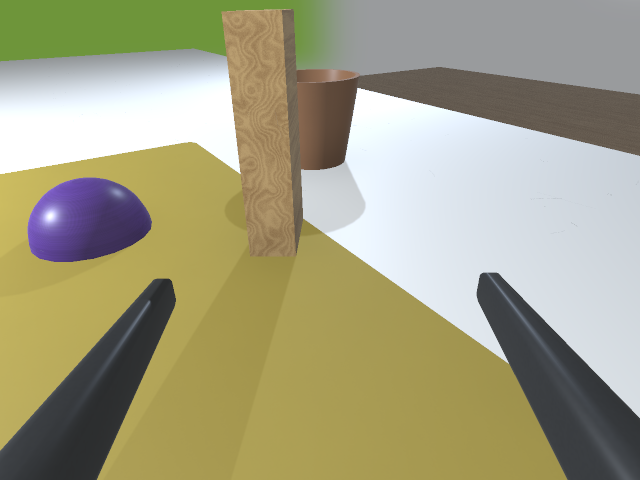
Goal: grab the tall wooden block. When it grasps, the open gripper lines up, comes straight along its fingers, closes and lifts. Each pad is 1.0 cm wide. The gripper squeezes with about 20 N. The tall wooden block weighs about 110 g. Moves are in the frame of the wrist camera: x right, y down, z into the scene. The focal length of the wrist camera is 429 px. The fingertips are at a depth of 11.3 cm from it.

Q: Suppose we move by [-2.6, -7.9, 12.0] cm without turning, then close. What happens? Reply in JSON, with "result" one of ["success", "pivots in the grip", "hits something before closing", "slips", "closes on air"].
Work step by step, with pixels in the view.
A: Open fingertips: [201, 119] and [348, 116]
Their height above the table: 7.6 cm
Way in: clear.
The fingers overlap it by 2.0 cm from their tips.
Width at the pads: 2.7 cm
Once gripped, the pads press on it head-on.
Weight: about 110 g
Center of mass: [271, 137]
The pads can hold that.
Answer: {"result": "success"}

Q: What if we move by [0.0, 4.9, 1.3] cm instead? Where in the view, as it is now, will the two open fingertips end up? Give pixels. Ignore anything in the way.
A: [188, 452] and [462, 448]
